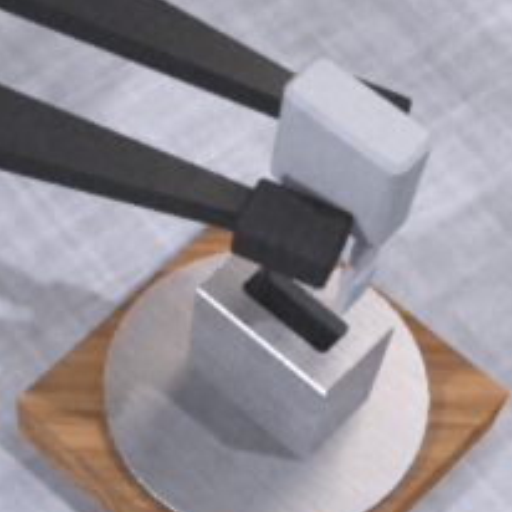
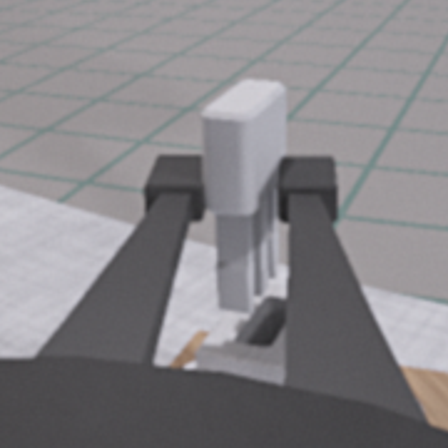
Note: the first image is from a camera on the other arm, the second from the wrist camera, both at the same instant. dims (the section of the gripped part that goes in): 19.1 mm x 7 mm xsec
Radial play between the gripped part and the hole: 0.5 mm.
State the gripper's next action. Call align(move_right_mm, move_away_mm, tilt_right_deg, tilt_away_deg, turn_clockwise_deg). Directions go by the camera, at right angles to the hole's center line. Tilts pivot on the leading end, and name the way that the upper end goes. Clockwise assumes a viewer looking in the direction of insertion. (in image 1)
align(-2.2, -3.4, 0, 0, 2)
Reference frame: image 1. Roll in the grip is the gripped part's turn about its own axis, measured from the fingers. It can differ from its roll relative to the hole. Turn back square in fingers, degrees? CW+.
-16°
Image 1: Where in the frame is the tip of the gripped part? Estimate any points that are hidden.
(316, 275)
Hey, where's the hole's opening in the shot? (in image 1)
(295, 307)
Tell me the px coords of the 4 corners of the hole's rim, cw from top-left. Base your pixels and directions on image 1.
(238, 287), (268, 260), (352, 327), (322, 356)
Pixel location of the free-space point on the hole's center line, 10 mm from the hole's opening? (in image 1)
(303, 274)
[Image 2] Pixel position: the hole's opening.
(268, 320)
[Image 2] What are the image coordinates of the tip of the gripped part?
(249, 291)
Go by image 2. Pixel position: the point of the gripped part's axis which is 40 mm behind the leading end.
(245, 103)
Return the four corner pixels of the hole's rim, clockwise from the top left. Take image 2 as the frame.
(266, 294), (301, 300), (270, 348), (231, 341)
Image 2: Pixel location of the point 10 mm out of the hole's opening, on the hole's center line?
(267, 277)
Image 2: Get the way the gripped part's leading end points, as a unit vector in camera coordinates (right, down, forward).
[-0.01, 0.96, 0.29]
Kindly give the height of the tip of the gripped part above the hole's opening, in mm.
5.8 mm
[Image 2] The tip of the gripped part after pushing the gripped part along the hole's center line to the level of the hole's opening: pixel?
(249, 316)
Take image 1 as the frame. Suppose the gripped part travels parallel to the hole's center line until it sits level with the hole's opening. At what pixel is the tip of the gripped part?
(311, 294)
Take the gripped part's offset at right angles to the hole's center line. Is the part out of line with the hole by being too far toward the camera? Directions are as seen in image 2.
No
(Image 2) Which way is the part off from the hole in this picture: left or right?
left
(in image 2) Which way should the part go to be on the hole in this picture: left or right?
right
